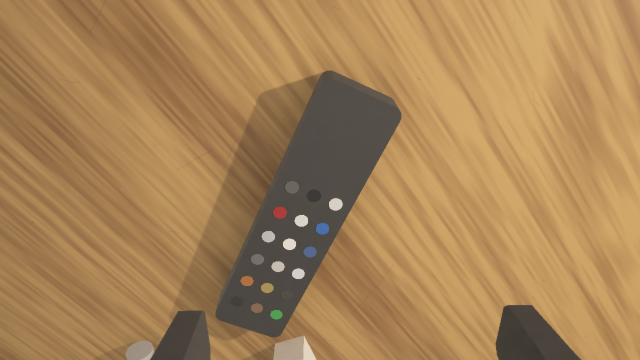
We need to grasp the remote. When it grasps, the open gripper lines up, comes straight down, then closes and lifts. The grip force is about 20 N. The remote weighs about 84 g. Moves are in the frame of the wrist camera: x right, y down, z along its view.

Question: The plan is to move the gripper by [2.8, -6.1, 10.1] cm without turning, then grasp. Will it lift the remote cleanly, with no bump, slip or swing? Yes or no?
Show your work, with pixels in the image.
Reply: Open fingertips: [316, 138] and [476, 136]
Their height above the table: 1.0 cm
Way in: a finger hits the remote at [316, 156].
Answer: No
